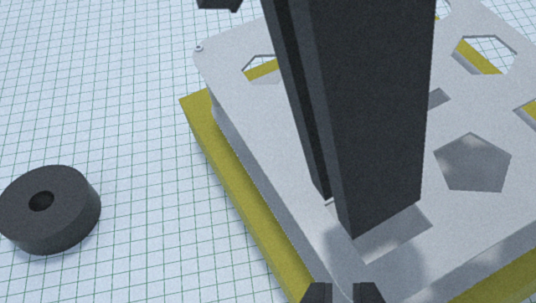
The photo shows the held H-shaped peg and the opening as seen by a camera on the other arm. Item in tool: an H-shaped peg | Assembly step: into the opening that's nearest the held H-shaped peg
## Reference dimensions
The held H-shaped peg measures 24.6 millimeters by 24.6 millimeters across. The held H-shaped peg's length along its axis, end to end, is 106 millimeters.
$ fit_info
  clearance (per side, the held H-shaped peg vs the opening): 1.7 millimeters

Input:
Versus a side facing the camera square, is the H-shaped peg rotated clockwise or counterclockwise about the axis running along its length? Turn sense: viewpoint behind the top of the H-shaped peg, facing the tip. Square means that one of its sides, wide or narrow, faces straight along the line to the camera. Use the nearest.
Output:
Counterclockwise
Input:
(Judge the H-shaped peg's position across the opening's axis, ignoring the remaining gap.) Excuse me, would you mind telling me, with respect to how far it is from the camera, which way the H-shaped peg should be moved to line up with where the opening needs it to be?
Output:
Farther from the camera
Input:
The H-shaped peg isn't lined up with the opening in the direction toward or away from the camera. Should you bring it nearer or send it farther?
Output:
Farther
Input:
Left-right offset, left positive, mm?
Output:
4.6 mm
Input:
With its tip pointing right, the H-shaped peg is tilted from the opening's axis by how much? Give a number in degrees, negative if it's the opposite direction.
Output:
+4
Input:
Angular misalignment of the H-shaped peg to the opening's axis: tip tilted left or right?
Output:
Right
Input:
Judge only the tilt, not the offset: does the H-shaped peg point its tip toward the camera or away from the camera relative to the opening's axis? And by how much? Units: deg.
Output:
3 degrees away
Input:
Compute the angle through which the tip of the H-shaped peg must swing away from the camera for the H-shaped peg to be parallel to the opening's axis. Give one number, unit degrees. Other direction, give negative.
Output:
-3
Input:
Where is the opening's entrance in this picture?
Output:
(377, 215)
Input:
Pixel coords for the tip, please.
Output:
(365, 192)
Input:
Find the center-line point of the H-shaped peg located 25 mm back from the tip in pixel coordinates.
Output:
(359, 145)
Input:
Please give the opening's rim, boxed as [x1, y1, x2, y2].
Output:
[325, 174, 431, 260]
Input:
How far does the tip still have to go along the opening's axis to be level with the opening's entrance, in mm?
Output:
20.5 mm
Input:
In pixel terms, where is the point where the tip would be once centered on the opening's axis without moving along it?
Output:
(380, 182)
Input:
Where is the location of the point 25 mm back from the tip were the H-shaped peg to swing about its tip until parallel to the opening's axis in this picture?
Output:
(367, 142)
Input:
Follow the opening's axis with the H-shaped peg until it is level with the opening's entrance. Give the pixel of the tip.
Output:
(364, 225)
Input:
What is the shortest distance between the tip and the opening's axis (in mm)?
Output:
6.4
